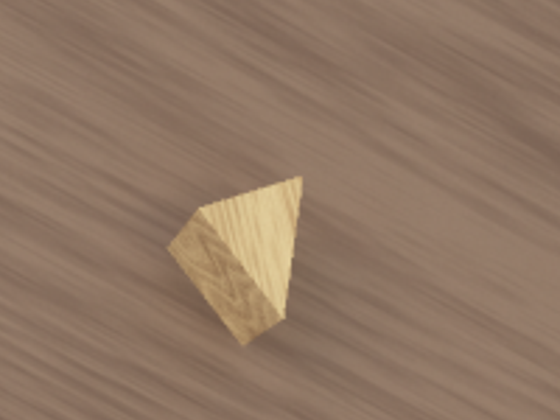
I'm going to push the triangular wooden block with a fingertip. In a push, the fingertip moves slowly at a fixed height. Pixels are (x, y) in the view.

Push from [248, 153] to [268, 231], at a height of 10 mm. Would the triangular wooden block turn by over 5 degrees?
Yes.
